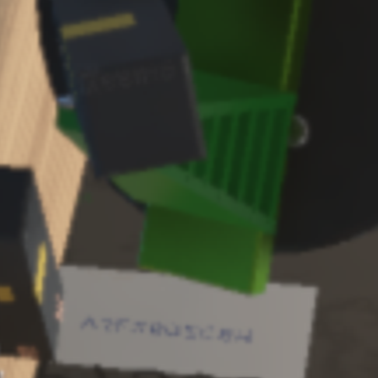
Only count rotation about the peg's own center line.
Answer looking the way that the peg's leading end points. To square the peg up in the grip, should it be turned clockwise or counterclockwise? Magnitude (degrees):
counterclockwise, 19°
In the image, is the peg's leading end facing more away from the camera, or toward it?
toward
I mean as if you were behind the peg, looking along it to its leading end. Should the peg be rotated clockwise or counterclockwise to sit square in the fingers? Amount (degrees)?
counterclockwise, 19°
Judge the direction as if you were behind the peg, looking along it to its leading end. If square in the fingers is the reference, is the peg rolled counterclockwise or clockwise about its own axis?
clockwise
